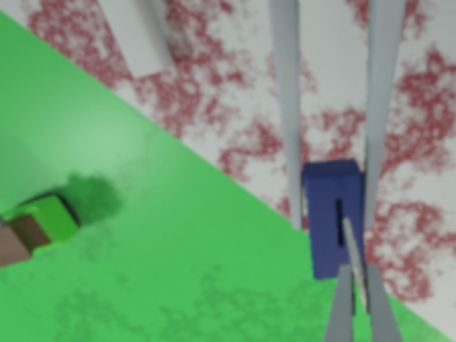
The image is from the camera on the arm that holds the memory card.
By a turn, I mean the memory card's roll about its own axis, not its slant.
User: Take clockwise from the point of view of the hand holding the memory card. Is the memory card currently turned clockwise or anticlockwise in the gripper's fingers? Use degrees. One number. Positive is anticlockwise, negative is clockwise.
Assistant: 11
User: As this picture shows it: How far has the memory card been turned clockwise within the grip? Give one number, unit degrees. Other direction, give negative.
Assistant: -11
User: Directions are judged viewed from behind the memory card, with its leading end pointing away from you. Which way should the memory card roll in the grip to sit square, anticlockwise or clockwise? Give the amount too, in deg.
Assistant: clockwise, 11°
